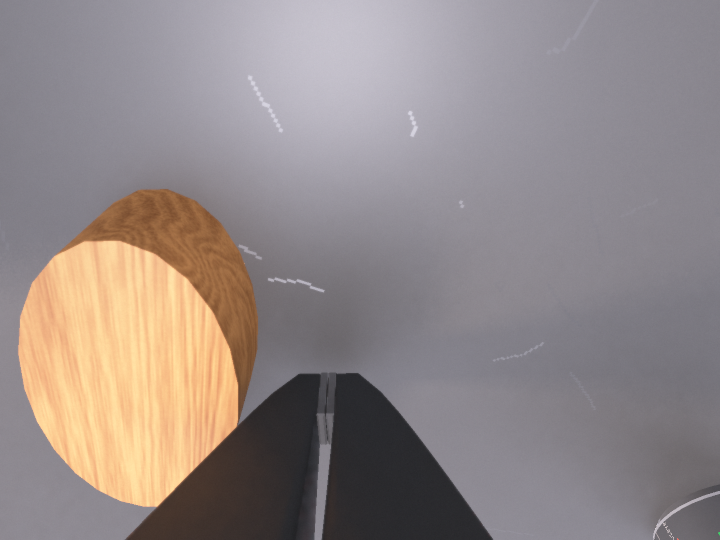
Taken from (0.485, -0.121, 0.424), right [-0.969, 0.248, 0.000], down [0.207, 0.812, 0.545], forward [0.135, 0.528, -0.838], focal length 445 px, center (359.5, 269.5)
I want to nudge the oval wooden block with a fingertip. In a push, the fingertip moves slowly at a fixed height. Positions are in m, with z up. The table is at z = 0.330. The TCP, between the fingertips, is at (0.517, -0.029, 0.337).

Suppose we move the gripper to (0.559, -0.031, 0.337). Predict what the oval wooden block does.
It slides, and turns clockwise by about 40° (seen from above).

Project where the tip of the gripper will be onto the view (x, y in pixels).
(192, 406)

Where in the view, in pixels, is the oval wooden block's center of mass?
(153, 367)

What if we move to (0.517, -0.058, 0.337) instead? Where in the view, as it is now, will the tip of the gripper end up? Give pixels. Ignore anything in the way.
(297, 310)
